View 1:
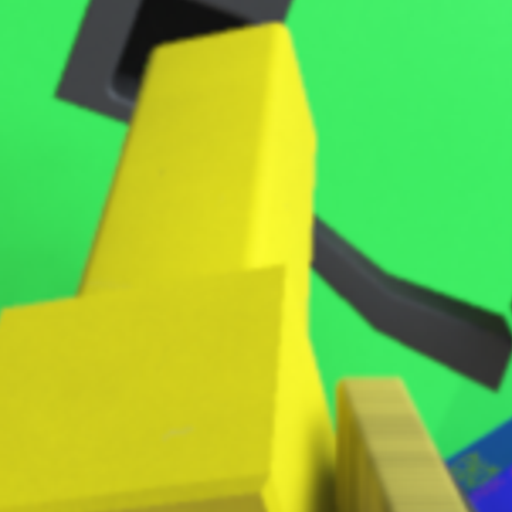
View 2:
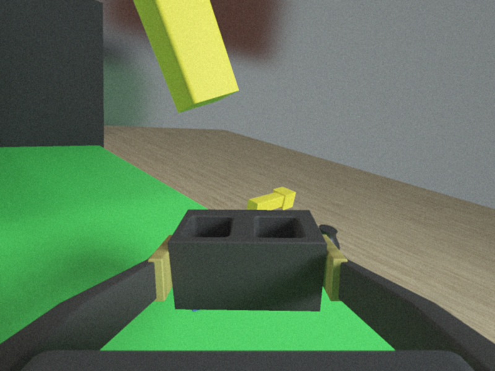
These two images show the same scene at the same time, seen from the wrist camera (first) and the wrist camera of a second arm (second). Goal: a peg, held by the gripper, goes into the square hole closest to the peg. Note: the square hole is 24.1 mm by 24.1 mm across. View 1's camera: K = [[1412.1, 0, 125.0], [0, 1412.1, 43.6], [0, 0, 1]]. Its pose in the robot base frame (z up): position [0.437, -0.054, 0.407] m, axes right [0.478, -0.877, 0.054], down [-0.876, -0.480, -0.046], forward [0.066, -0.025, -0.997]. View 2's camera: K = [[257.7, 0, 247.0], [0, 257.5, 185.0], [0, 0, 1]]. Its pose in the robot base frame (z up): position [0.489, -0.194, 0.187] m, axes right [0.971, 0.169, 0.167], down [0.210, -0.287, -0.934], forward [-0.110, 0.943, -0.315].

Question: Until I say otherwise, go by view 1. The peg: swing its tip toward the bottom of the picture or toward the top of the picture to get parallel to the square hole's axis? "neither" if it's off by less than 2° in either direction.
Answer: down
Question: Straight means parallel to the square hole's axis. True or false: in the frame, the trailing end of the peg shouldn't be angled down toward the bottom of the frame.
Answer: True
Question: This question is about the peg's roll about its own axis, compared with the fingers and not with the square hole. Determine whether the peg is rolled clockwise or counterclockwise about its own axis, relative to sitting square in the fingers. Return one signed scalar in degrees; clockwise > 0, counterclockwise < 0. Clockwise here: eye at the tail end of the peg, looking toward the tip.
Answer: -15
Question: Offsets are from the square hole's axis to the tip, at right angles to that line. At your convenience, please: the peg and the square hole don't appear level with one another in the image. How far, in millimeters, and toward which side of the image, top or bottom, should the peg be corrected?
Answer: Toward the bottom, 1.3 mm
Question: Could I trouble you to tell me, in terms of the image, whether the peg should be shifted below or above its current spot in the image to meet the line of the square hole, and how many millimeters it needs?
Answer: Below, 1.3 mm
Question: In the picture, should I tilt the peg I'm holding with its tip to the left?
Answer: Yes
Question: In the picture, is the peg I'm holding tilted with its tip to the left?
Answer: No
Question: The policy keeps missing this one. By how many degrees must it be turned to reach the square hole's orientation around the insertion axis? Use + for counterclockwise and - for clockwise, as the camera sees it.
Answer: -35°
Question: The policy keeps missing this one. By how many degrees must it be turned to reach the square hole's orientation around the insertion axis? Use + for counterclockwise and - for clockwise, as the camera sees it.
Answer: -35°
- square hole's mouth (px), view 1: [181, 58]
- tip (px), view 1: [233, 98]
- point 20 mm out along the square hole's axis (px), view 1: [184, 71]
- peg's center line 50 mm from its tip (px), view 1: [204, 266]
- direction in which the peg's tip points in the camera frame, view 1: [0.14, -0.39, 0.91]
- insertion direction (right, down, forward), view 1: [0.01, -0.11, 0.99]
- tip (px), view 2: [207, 102]
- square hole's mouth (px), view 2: [208, 225]
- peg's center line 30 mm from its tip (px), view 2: [181, 29]
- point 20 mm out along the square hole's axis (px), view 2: [206, 190]
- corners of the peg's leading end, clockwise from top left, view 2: [176, 113], [193, 103], [240, 89], [218, 101]
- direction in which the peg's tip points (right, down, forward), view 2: [0.32, 0.91, 0.26]
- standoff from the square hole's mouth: 63.0 mm
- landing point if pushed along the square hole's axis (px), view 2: [213, 230]
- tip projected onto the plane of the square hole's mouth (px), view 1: [213, 52]
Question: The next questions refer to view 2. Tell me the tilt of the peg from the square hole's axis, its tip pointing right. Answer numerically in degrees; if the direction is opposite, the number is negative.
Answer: 18
